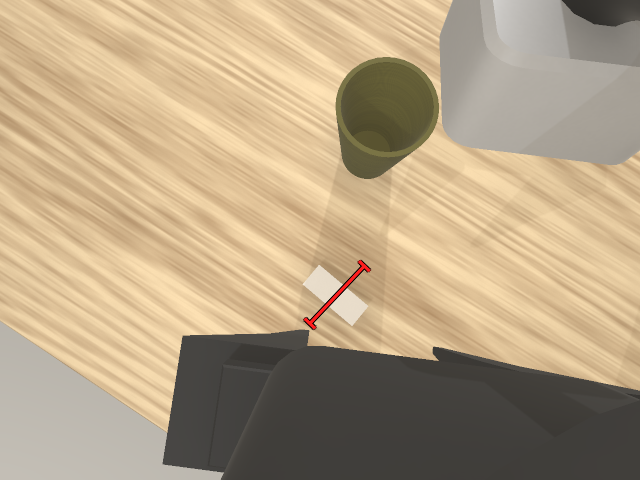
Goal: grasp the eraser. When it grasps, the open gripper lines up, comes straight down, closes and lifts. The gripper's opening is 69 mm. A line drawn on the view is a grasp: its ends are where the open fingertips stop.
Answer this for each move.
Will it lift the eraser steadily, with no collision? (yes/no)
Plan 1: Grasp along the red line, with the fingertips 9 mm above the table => yes
